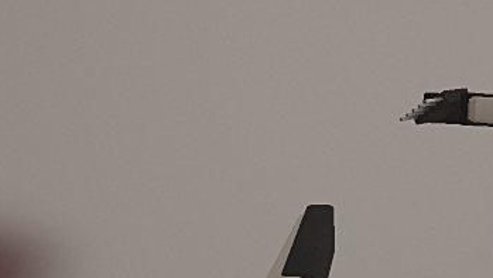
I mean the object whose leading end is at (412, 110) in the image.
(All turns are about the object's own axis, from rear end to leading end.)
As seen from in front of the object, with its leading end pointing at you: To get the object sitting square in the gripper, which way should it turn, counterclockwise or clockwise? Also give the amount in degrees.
clockwise, 26 deg
